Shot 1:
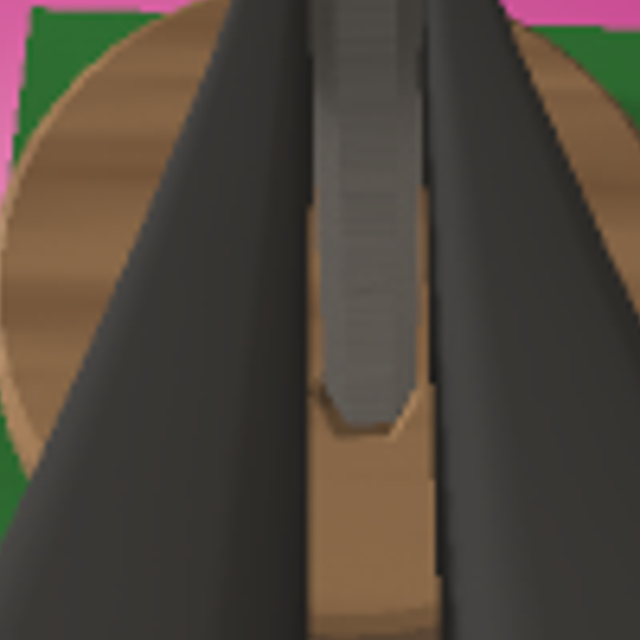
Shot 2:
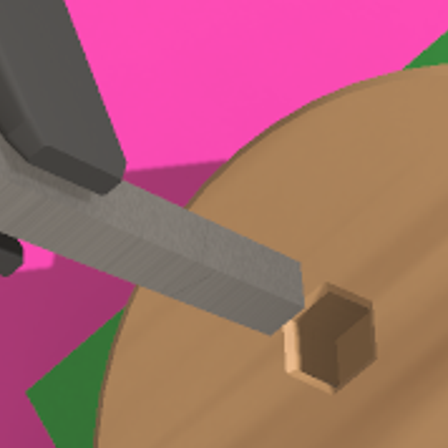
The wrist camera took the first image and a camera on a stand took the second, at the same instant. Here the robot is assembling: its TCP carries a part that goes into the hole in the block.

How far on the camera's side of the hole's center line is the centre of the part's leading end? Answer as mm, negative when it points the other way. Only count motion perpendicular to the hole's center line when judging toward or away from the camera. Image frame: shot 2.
-2.4

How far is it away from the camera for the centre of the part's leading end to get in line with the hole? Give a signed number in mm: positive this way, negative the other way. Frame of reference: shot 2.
-2.4

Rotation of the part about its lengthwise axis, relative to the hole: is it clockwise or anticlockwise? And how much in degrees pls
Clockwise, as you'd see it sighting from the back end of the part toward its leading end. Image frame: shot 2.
1° anticlockwise

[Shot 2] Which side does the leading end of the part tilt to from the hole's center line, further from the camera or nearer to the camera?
Further

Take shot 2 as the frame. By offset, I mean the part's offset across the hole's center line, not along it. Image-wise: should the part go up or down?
Down

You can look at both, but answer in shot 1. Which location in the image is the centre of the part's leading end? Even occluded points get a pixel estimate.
(370, 390)

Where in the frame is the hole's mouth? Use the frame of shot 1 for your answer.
(365, 393)

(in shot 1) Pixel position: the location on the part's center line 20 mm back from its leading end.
(368, 253)

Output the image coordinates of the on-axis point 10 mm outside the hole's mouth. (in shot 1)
(372, 345)

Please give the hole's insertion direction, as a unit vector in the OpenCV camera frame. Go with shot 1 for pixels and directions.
[-0.08, 0.58, 0.81]

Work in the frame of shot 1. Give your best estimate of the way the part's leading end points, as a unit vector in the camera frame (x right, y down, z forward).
[-0.01, 0.68, 0.73]

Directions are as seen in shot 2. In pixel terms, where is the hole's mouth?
(329, 337)

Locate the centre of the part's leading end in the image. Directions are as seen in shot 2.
(267, 291)

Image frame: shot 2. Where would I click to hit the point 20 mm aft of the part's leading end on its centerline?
(172, 251)

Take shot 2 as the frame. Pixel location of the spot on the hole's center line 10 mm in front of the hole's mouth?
(272, 313)

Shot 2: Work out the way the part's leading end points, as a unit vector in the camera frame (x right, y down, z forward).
[0.42, 0.30, 0.86]

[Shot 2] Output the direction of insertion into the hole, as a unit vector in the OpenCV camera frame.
[0.53, 0.34, 0.78]

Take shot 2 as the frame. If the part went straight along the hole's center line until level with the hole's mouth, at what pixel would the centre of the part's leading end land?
(311, 310)

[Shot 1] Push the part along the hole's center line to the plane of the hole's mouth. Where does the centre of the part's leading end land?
(364, 425)

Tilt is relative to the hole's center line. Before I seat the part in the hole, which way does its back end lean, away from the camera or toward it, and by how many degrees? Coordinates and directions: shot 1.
Away from the camera, by 6 degrees.

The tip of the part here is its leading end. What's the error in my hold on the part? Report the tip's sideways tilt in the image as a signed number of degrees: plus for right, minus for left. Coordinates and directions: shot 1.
5°

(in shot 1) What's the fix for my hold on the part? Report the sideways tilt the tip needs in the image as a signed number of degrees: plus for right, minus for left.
-5°
